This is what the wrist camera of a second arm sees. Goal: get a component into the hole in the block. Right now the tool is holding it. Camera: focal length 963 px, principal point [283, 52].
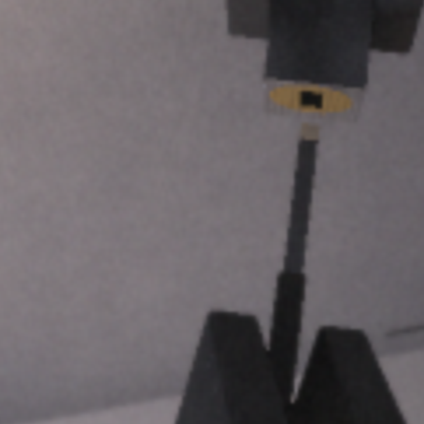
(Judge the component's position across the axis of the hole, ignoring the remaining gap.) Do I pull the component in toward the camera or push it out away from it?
Push it out away from the camera, 4 mm.
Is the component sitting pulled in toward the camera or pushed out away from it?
Pulled in toward the camera, 4 mm.
